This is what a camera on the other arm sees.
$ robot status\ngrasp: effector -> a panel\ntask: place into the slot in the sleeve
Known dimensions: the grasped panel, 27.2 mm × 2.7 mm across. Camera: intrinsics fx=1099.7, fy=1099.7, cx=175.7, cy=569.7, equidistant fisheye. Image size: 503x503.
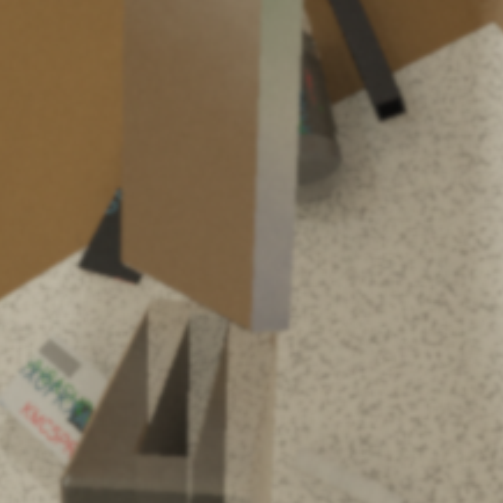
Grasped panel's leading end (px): [193, 292]
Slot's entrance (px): [190, 372]
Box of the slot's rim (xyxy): [136, 312, 229, 456]
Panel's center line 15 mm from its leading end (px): [197, 89]
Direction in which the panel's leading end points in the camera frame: [-0.02, 0.90, 0.43]
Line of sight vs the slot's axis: 70 degrees
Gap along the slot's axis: 3.9 mm
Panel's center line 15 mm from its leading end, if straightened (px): [195, 90]
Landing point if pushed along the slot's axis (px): [193, 342]
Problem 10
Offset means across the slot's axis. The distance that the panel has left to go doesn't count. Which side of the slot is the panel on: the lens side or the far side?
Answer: the far side
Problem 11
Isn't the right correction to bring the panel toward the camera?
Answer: Yes
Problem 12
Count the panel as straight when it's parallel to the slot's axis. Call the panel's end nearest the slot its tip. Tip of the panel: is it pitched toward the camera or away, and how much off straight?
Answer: Toward, 5°
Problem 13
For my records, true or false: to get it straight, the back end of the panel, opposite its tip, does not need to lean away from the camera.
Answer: True
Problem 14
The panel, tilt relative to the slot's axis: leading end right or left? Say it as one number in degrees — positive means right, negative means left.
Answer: -1
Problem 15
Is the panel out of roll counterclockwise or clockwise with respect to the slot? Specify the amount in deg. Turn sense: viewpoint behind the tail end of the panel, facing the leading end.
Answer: Counterclockwise, 27 degrees
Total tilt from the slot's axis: 5 degrees
